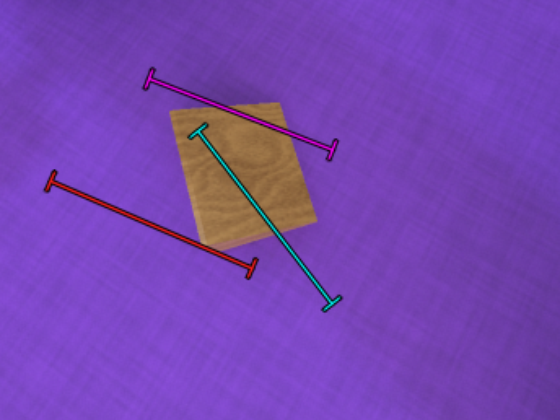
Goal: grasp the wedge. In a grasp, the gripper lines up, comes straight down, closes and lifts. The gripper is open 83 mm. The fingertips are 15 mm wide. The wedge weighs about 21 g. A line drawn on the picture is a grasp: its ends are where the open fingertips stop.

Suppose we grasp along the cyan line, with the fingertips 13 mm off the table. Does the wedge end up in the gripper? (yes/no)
no
